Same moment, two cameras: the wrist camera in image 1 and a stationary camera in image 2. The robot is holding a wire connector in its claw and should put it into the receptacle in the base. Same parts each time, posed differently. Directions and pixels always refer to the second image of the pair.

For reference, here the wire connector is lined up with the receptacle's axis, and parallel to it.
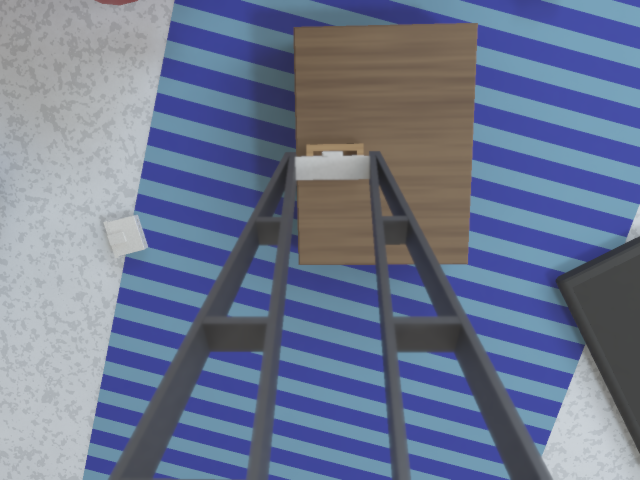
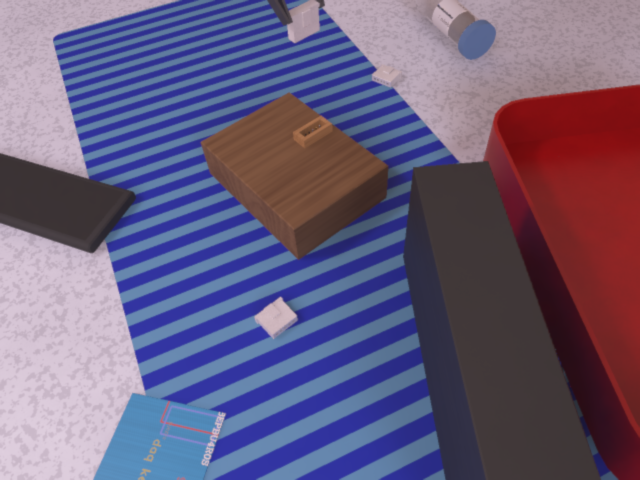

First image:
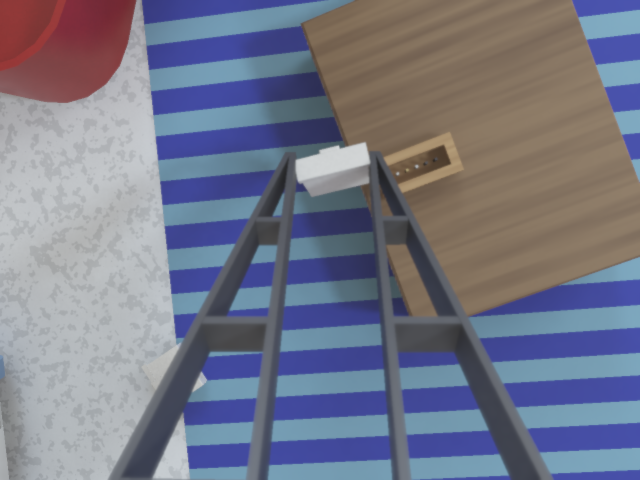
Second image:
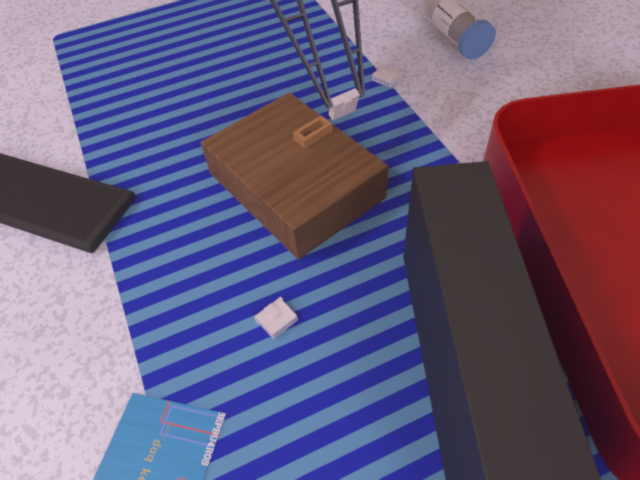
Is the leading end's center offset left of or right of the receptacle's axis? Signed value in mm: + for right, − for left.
20
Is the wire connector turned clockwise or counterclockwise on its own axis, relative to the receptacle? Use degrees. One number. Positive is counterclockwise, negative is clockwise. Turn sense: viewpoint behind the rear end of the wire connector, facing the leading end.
-8
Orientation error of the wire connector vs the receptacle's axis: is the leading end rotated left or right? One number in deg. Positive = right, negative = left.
-9
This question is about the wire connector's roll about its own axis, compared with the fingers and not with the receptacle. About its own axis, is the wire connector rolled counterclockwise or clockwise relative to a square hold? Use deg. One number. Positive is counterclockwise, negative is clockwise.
11
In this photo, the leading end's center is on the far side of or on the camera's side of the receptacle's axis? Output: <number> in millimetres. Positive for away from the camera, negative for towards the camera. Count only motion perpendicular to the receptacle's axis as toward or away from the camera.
11
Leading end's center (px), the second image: (342, 112)

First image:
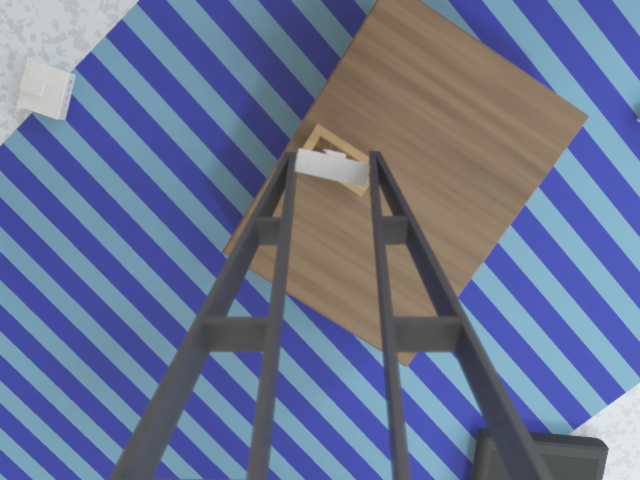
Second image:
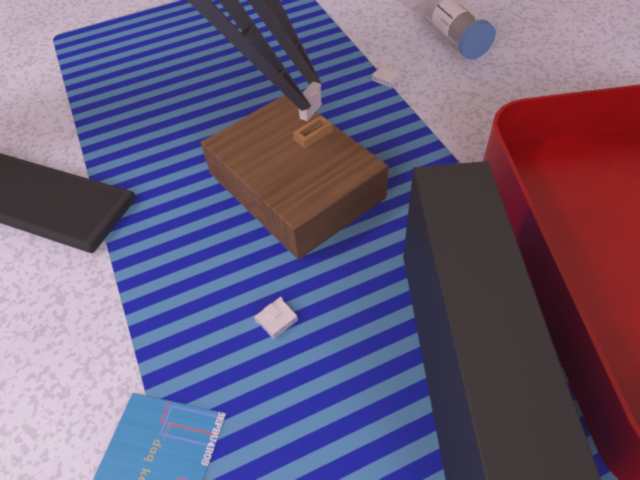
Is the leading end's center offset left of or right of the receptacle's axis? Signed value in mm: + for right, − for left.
0
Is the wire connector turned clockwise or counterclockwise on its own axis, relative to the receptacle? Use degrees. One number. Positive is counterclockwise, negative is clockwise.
20
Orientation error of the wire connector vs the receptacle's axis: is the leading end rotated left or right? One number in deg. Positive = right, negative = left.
0
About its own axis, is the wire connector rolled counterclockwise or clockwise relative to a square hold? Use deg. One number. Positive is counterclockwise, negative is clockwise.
-14
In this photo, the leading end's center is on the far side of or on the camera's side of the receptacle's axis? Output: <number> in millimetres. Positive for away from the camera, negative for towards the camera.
2
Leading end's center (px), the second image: (310, 111)
